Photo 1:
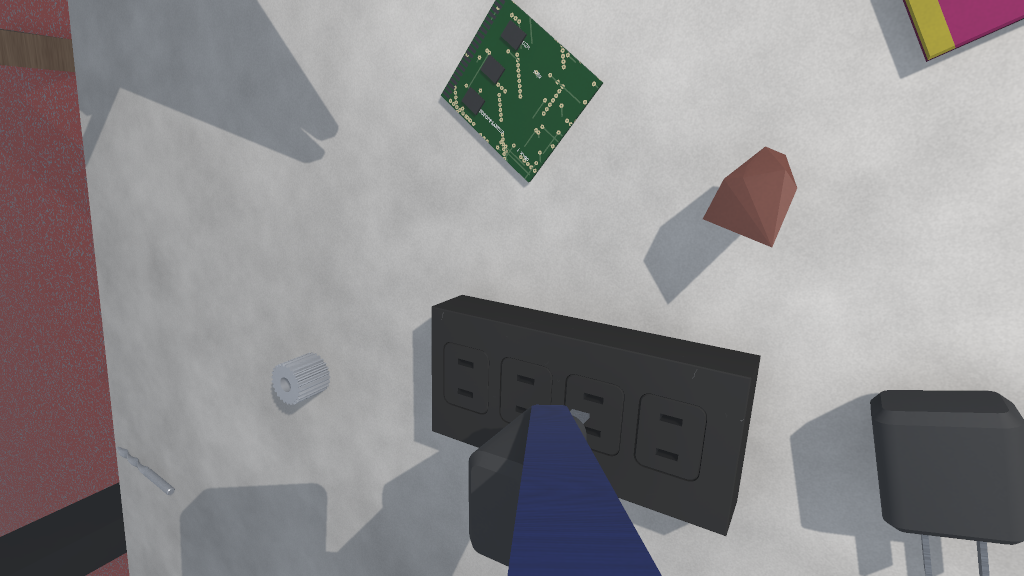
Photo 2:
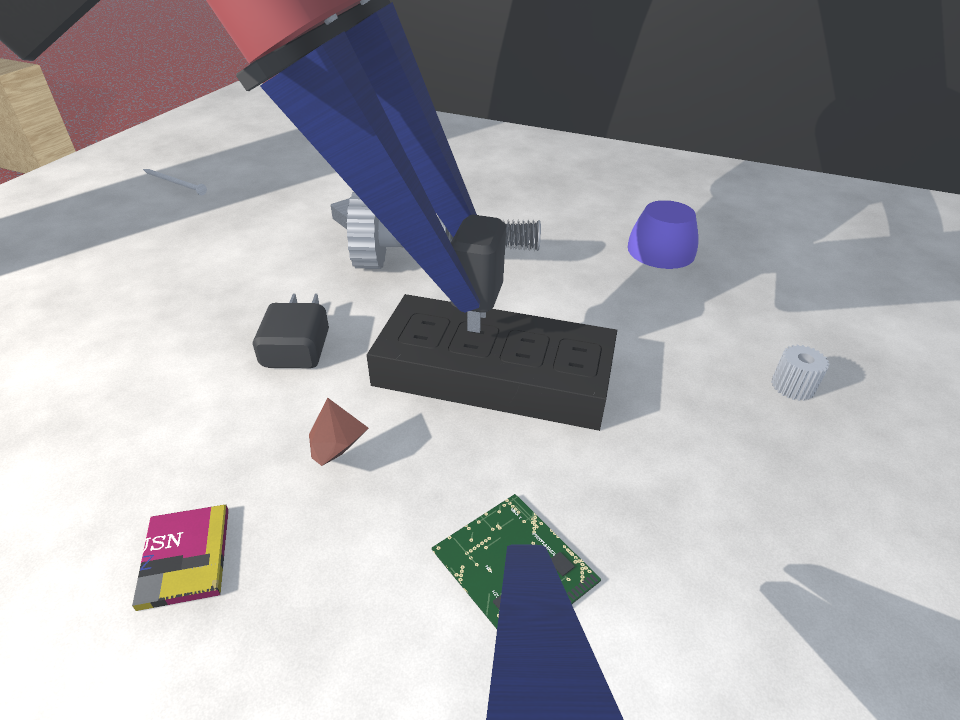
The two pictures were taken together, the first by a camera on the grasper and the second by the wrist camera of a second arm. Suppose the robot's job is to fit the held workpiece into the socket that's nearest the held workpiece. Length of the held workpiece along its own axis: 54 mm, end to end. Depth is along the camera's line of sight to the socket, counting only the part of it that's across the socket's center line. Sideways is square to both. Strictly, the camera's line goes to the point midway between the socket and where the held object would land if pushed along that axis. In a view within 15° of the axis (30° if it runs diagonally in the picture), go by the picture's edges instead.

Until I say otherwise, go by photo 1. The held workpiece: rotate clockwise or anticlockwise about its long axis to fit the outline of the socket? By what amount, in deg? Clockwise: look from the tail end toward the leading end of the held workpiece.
1 deg clockwise
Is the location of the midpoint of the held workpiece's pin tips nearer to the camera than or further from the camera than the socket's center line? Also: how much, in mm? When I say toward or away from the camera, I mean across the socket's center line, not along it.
2 mm further
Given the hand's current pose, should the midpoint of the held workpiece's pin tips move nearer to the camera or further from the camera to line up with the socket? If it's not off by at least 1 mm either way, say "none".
Nearer
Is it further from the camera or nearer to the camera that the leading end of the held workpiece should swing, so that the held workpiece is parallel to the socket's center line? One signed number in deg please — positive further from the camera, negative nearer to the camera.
0
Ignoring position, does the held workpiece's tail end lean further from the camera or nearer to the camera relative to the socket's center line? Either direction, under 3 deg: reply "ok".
ok
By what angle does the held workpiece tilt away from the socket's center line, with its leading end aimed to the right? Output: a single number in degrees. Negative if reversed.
0
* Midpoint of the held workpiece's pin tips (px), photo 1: [580, 430]
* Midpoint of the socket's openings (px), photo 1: [592, 415]
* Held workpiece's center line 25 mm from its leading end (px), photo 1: [546, 465]
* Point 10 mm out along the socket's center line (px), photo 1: [580, 427]
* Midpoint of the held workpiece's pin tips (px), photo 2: [476, 324]
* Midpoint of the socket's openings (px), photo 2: [474, 338]
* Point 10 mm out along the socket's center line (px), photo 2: [474, 323]
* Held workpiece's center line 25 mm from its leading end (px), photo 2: [477, 282]
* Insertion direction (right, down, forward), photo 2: [-0.02, 0.75, 0.66]
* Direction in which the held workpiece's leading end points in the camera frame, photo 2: [-0.03, 0.75, 0.66]
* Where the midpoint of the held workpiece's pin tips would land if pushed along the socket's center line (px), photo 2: [476, 336]
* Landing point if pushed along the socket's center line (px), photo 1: [589, 420]
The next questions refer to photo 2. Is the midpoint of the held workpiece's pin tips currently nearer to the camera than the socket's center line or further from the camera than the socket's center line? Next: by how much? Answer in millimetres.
2 mm further
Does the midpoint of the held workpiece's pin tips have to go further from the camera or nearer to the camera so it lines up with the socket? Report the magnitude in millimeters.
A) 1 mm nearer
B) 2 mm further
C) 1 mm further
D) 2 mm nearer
D
